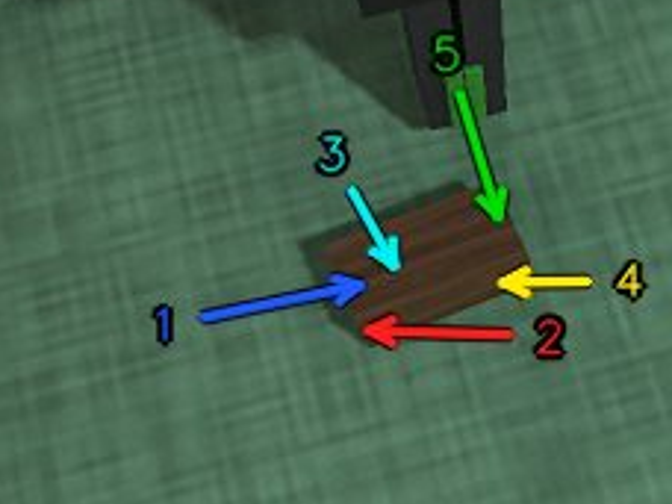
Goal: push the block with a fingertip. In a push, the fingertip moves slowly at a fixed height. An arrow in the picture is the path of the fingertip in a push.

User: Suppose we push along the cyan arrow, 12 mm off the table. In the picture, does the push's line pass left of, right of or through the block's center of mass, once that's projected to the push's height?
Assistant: Left of it

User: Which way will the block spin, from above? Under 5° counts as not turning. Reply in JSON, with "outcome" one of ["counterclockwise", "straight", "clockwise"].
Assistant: {"outcome": "counterclockwise"}
